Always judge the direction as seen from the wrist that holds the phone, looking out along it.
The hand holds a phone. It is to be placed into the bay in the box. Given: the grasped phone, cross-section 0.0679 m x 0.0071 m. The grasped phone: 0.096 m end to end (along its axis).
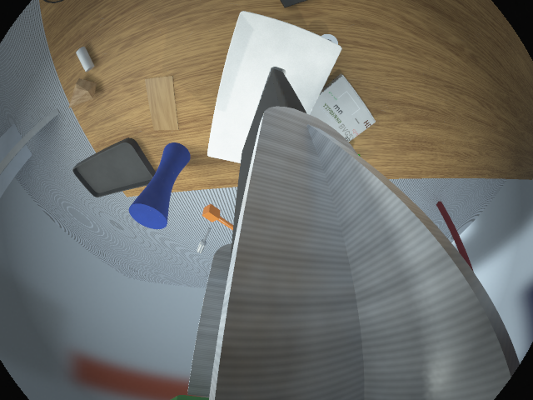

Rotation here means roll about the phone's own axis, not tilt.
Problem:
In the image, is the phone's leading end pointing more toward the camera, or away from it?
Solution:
Away
